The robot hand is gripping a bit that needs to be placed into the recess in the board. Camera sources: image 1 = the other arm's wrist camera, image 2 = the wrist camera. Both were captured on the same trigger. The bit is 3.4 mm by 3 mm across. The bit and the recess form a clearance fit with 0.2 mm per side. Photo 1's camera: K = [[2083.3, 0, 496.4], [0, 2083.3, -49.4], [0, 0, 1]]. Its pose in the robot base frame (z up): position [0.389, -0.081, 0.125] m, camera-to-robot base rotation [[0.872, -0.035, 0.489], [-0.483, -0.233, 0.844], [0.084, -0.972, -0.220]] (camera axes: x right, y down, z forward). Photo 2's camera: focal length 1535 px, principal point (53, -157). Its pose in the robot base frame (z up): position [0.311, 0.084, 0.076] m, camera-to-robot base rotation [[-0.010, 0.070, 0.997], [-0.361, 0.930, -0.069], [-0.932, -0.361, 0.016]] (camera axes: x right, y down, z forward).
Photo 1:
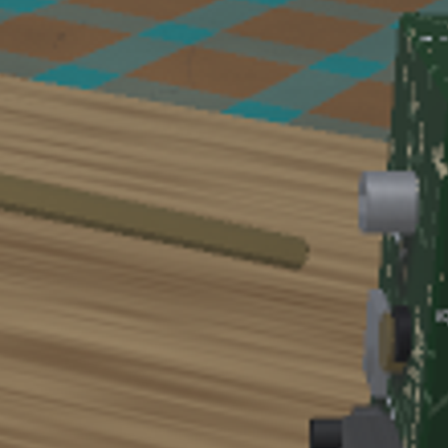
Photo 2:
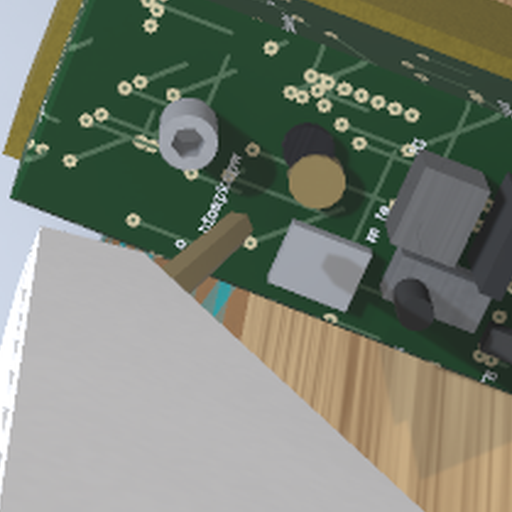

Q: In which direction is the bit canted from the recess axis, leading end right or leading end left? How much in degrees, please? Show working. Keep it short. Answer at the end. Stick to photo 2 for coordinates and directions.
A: Leading end at (237, 227)
30 mm back along its center line: (181, 276)
If it were straight, that would be at (243, 383)
The difference has a component of 61.9 px left
At about 11.55 px/mm, that's 61.9 / 11.55 = 5.4 mm
Its tail end leans asin(5.4 / 30) = 10° that way, so its leading end points right
So: 10° right
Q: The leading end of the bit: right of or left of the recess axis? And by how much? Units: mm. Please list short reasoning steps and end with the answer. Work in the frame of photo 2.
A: Leading end at (237, 227), recess at (188, 143)
Gap along the axis ≈ 5.1 mm
Pushed straight in, it lands at (236, 205)
Its miss has a component of 48.5 px right
Scale that way ≈ 9.24 px/mm
Offset = 48.5 / 9.24 = 5.2 mm
So: 5.2 mm right
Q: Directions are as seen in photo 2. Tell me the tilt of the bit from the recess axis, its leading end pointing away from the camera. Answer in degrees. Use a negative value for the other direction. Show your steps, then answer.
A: Leading end at (237, 227)
30 mm back along its center line: (181, 276)
If it were straight, that would be at (243, 383)
The difference has a component of 94.1 px towards the camera
At about 10.47 px/mm, that's 94.1 / 10.47 = 9.0 mm
Its tail end leans asin(9.0 / 30) = 17° that way, so its leading end points away from the camera
So: 17
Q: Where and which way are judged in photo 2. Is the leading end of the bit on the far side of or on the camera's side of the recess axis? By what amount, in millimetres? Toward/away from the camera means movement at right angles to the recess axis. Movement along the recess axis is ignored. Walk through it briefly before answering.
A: Photo 2: leading end at (237, 227), recess at (188, 143)
Photo 1: leading end at (302, 254), recess at (362, 202)
Let g be the gap along the axis, d the offset away from photo 2's camera, and s the offset to the right in photo 2
s ≈ 5.2 mm
In photo 2 it looks 8.5 mm out along the axis: 0.39 g + 0.92 d - 0.04 s = 8.5
In photo 1 it looks 6.1 mm out along the axis: 0.99 g + 0.16 d - 0.01 s = 6.1
Solving: g = 5.0 mm, d = 7.3 mm
So: 7.3 mm to the far side
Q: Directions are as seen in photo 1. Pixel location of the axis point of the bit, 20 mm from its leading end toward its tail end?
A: (122, 217)
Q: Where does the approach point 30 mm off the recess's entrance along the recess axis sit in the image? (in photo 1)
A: (59, 199)
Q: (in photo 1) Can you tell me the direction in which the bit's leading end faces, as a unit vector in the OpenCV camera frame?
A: [0.85, 0.25, 0.46]
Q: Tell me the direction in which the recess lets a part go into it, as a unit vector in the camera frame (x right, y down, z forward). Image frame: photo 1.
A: [0.98, 0.04, 0.22]
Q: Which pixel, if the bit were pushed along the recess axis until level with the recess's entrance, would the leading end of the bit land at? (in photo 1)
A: (351, 255)
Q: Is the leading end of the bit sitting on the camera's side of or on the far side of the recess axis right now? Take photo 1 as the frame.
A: Far side
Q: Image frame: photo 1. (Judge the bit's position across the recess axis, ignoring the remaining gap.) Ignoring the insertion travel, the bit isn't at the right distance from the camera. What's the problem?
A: It's too far from the camera.
